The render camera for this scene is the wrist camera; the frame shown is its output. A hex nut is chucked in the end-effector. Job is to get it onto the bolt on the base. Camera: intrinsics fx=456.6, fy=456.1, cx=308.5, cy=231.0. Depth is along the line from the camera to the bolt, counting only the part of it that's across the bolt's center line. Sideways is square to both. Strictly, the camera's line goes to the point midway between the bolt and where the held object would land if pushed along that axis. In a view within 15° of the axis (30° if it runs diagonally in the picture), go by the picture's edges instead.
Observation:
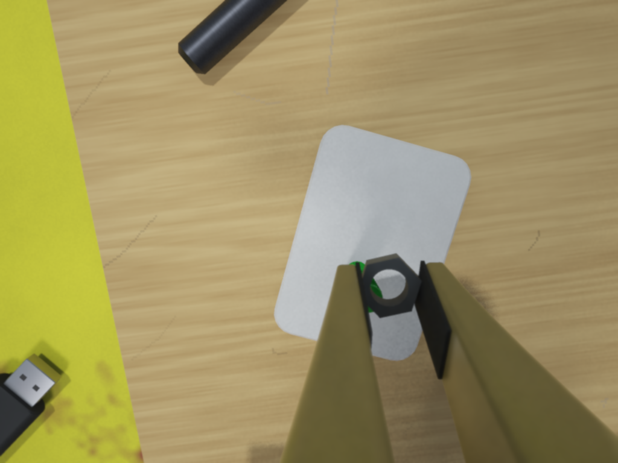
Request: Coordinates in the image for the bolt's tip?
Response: (368, 299)
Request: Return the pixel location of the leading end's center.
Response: (387, 281)
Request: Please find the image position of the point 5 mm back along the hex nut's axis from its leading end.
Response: (388, 286)
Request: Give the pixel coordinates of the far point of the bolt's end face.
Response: (375, 311)
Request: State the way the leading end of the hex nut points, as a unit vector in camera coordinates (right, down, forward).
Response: [0.11, -0.11, 0.99]
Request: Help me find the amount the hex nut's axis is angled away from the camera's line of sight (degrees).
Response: 13
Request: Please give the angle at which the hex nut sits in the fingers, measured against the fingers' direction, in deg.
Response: 27
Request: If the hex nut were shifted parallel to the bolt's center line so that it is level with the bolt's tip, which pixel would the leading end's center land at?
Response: (382, 274)
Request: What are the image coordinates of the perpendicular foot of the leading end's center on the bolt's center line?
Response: (372, 307)
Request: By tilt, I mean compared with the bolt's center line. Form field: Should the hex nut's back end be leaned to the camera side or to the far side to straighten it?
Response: The back end should be leaned 5° to the far side.
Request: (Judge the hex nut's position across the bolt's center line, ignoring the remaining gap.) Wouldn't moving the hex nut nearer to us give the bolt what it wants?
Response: No
